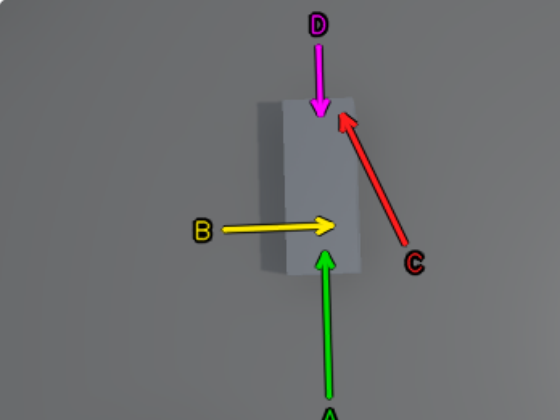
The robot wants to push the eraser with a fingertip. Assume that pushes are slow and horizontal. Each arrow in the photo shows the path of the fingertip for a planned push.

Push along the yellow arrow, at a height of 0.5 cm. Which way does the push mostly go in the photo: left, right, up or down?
right

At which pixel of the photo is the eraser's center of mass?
(322, 188)

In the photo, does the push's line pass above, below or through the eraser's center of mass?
Below it

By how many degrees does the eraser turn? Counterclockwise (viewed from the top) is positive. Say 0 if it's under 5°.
34
